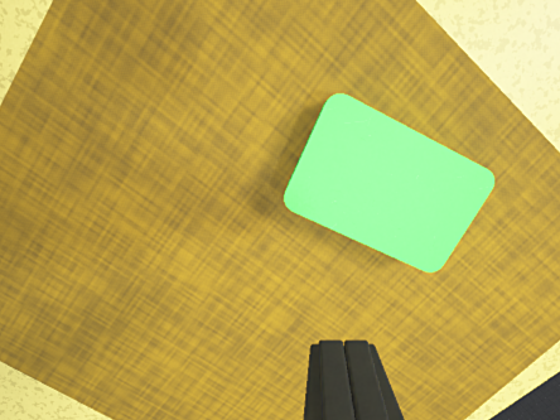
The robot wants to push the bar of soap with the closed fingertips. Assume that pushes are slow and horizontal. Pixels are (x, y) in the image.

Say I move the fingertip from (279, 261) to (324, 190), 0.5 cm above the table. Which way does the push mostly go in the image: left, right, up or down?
up

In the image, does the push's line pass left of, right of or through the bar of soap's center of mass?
Left of it

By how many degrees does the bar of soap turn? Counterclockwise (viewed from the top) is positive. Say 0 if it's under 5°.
-18
